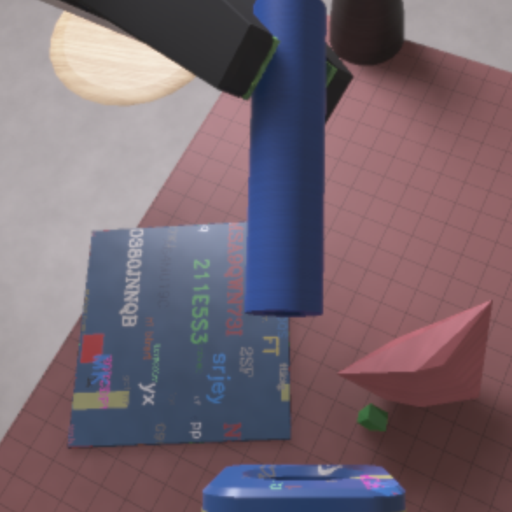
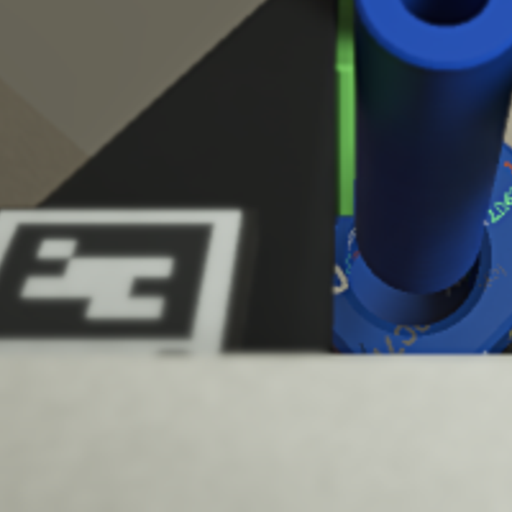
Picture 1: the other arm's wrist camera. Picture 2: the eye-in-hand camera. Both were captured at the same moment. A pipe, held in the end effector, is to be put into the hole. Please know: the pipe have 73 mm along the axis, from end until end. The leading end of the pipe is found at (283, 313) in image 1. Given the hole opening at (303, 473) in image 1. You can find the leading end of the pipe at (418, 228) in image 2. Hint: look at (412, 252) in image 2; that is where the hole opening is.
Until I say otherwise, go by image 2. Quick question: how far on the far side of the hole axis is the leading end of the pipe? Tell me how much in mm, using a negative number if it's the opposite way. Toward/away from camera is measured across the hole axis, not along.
-6.2
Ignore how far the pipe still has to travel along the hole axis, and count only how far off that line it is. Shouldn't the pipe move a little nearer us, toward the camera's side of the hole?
No
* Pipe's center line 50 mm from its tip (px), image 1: (288, 99)
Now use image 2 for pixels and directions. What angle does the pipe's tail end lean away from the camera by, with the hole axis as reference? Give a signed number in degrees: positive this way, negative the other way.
1
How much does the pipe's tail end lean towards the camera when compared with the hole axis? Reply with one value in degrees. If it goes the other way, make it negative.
-1
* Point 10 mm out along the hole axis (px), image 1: (303, 423)
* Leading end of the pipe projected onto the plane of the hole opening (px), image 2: (411, 293)
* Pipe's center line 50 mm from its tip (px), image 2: (433, 80)
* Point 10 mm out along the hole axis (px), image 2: (414, 233)
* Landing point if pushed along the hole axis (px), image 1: (283, 470)
